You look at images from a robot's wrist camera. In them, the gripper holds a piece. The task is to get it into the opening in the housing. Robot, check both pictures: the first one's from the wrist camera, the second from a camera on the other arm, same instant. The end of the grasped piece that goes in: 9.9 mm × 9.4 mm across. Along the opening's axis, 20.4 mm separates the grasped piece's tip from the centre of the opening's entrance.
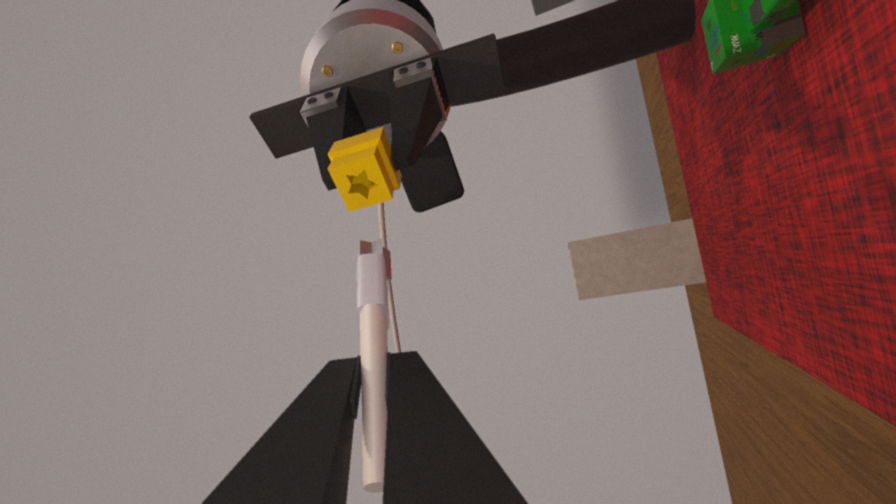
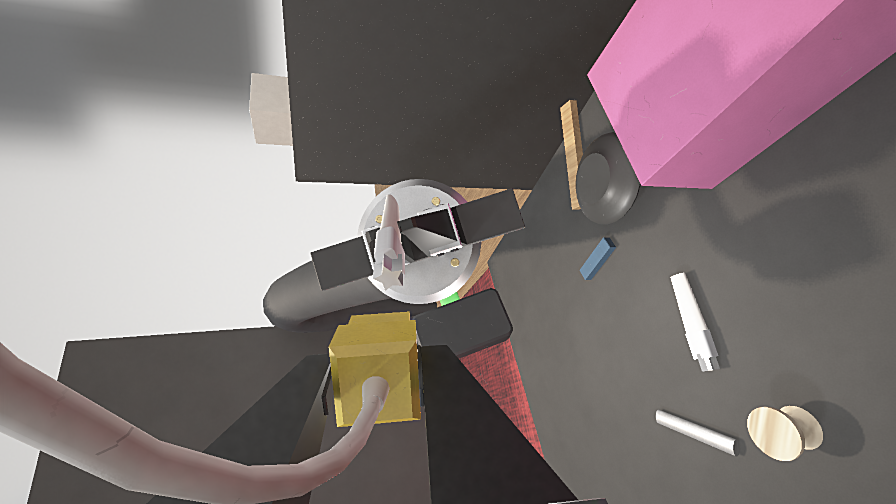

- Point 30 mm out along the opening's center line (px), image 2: [388, 305]
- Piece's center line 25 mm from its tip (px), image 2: [390, 242]
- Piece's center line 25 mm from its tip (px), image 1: [374, 324]
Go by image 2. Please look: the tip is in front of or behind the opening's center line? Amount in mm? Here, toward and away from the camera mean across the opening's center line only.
In front, 12 mm
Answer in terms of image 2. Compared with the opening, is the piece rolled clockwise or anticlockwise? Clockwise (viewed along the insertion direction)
Clockwise
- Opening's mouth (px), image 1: [360, 184]
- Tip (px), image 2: [389, 278]
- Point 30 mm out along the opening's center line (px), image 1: [345, 233]
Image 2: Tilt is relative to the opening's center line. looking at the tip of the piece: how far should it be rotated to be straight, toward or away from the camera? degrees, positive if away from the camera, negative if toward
-17°
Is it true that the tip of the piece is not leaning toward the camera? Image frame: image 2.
Yes
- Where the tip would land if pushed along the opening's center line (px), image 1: [379, 214]
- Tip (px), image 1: [372, 248]
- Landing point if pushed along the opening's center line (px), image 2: [385, 298]
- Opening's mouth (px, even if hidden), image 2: [382, 341]
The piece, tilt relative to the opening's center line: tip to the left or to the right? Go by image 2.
Right
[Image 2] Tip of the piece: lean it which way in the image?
Left
